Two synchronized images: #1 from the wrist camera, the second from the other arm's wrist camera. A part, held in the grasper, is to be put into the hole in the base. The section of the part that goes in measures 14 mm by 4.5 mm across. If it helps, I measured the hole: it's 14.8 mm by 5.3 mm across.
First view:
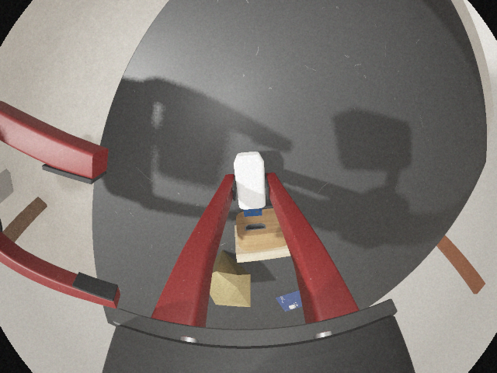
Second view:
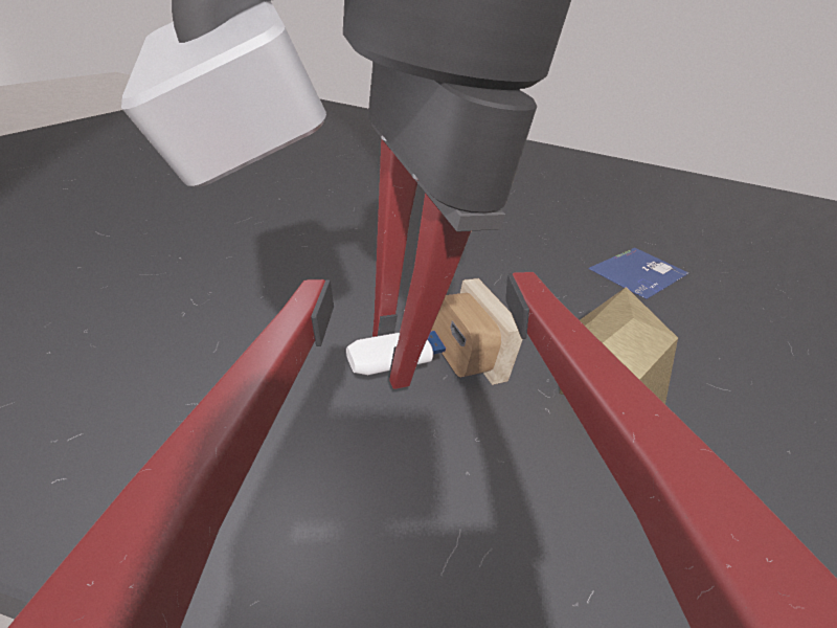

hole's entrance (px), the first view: (255, 226)
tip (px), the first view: (253, 214)
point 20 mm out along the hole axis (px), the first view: (254, 206)
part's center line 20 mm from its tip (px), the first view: (251, 192)
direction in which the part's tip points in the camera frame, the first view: [0.08, 0.87, 0.48]
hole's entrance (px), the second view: (457, 334)
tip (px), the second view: (439, 342)
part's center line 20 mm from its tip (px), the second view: (405, 348)
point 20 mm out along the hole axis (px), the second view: (424, 340)
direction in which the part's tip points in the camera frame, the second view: [0.90, -0.14, 0.41]
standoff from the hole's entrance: 11.0 mm
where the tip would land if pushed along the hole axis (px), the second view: (457, 339)
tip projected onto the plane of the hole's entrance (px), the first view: (253, 225)

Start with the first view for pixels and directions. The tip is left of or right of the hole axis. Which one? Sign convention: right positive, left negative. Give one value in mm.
-1.1

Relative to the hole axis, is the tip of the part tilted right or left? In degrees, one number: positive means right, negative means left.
+1

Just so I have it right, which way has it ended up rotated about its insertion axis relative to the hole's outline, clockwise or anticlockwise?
Clockwise

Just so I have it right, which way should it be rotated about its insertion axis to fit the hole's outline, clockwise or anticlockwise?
Anticlockwise

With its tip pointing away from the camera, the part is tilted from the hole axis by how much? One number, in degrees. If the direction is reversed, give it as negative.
0
